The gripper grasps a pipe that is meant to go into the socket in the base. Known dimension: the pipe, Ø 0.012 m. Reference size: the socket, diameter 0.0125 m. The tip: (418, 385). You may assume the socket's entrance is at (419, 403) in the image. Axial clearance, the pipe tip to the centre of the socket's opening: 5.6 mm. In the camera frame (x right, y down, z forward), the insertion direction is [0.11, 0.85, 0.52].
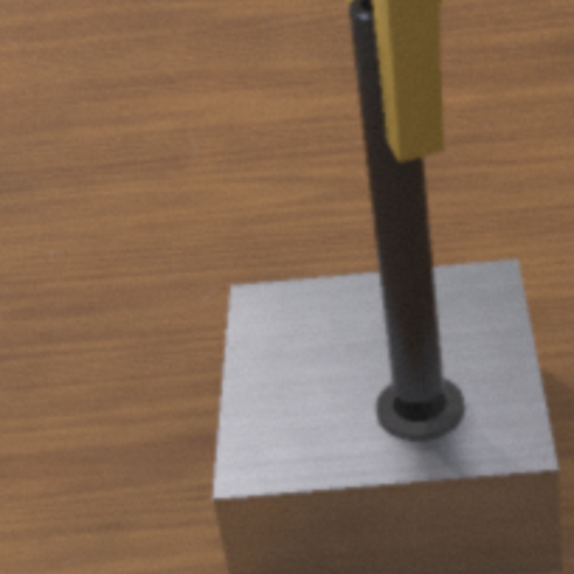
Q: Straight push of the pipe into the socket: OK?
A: Yes. It's lined up and straight, so slide it straight in.
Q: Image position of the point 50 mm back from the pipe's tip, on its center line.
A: (399, 205)
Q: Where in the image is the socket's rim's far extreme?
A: (418, 385)
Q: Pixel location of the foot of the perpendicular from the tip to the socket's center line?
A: (417, 385)
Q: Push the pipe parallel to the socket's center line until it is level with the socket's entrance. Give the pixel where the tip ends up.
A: (420, 403)
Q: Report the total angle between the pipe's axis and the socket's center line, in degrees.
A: 0°
